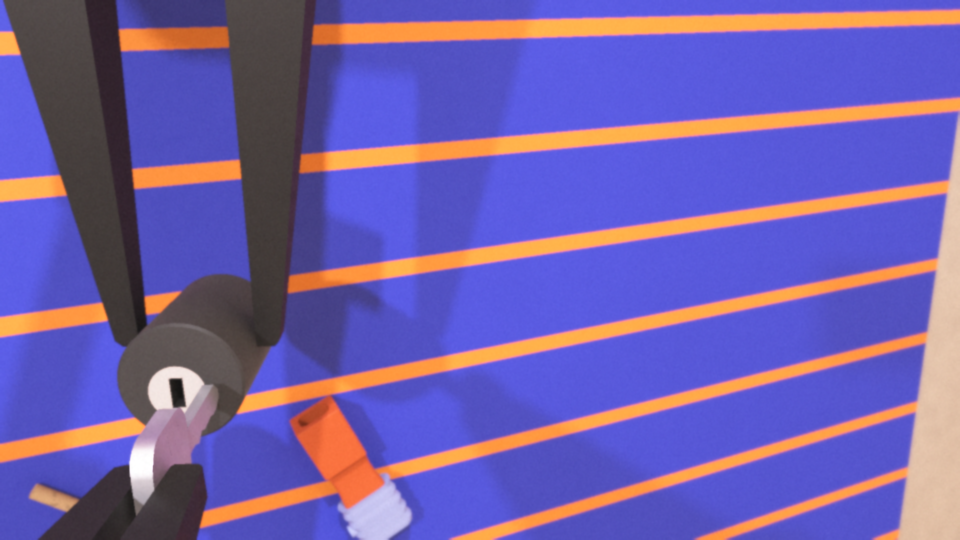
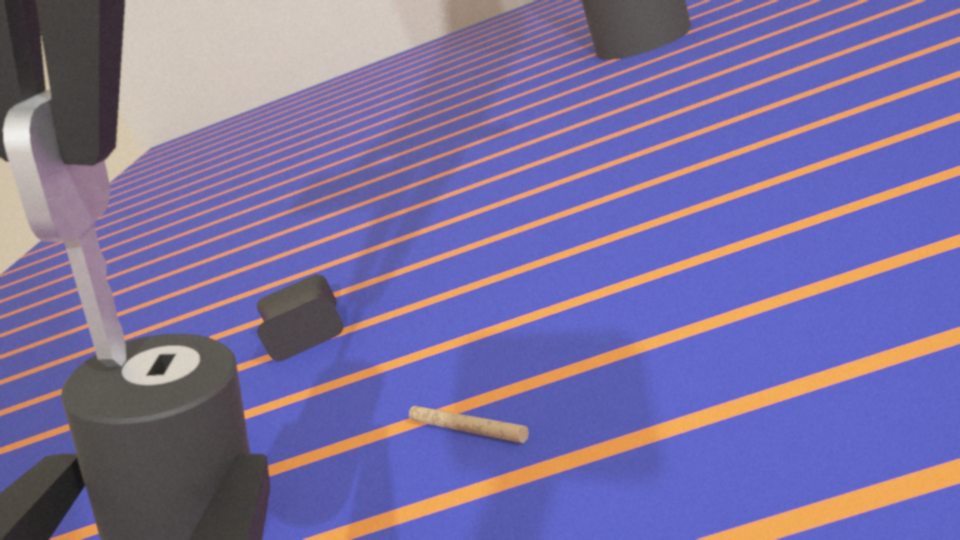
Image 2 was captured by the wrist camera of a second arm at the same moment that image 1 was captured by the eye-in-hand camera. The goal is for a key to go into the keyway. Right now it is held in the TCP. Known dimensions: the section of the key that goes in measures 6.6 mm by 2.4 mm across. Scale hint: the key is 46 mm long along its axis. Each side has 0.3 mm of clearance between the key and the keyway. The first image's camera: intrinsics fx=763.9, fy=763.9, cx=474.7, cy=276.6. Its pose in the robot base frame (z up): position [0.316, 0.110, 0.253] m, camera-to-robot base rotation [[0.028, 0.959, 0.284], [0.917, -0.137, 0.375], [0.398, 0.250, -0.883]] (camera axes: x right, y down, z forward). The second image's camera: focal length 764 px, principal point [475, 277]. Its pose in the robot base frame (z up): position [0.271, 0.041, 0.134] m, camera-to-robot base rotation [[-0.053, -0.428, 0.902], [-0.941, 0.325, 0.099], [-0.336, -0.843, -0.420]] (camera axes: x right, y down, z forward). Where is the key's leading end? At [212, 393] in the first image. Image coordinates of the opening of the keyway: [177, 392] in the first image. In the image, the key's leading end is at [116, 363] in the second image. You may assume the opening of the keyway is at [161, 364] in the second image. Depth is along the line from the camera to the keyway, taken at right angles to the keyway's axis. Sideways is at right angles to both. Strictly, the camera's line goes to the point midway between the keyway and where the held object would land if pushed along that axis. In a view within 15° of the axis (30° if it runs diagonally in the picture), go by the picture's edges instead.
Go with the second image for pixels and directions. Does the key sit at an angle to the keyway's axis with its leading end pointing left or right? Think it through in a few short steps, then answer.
Leading end at [116, 363]
30 mm back along its center line: [72, 200]
If it were straight, that would be at [78, 198]
The difference has a component of 6.8 px left
At about 7.18 px/mm, that's 6.8 / 7.18 = 0.9 mm
Its rear end leans asin(0.9 / 30) = 2° that way, so its leading end points right
Final answer: Right
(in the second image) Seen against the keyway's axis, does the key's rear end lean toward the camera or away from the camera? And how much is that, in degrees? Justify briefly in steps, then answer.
If it were straight, the key would be seen about 61° from end-on
It's seen about 61° from end-on
Its rear end leans 61 - 61 = 0°
Final answer: 0 deg
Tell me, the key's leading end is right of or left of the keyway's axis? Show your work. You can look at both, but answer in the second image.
Leading end at [116, 363], keyway at [161, 364]
Gap along the axis ≈ 0.2 mm
Pushed straight in, it lands at [117, 364]
Its miss has a component of 43.4 px left
Scale that way ≈ 6.36 px/mm
Offset = 43.4 / 6.36 = 6.8 mm
Final answer: Left
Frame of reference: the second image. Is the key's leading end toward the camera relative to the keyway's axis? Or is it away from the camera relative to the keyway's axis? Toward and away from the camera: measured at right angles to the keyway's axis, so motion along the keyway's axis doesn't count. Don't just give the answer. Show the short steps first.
The second image: leading end at [116, 363], keyway at [161, 364]
The first image: leading end at [212, 393], keyway at [177, 392]
Let g be the gap along the axis, d the offset away from the second image's camera, and s the offset to the right in the second image
s ≈ -6.8 mm
In the second image it looks 1.8 mm out along the axis: 0.87 g + 0.49 d + 0.01 s = 1.8
In the first image it looks 6.2 mm across the axis (right is positive): 0.89 d - 0.45 s = 6.2
Solving: g = 0.2 mm, d = 3.5 mm
Final answer: Away
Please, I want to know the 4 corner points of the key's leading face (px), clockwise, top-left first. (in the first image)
[206, 389], [217, 388], [218, 397], [207, 397]
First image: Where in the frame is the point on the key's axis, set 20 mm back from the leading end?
[188, 434]
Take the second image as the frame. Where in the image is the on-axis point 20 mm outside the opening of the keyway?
[140, 258]
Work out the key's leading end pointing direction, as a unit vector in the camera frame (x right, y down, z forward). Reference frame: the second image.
[0.02, 0.90, 0.44]
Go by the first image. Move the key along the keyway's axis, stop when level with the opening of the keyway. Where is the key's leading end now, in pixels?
[212, 392]
